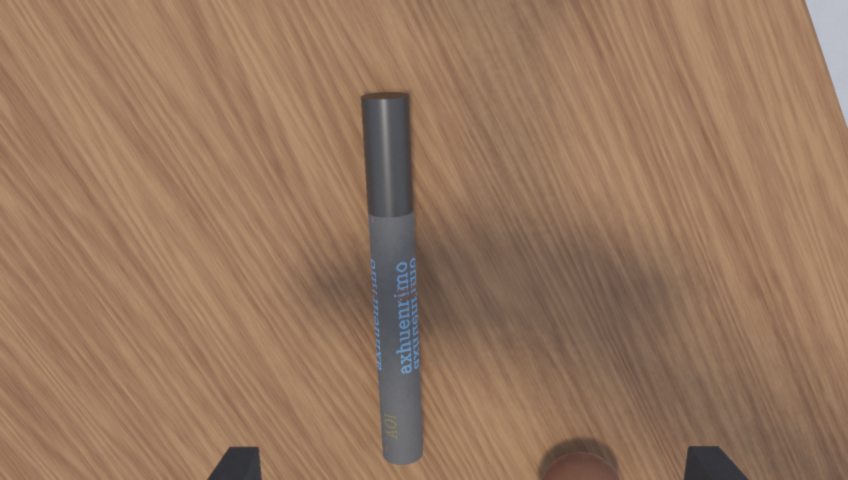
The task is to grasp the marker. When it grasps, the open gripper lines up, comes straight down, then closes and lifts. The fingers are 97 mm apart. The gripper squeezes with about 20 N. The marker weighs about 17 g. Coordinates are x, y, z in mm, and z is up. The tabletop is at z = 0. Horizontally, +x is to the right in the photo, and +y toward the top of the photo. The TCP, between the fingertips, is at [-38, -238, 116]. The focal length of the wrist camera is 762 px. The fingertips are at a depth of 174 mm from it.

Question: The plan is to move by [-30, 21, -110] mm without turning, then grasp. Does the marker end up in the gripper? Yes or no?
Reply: Yes

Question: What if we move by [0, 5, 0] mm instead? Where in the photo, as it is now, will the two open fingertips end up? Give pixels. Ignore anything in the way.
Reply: [259, 449] and [687, 448]
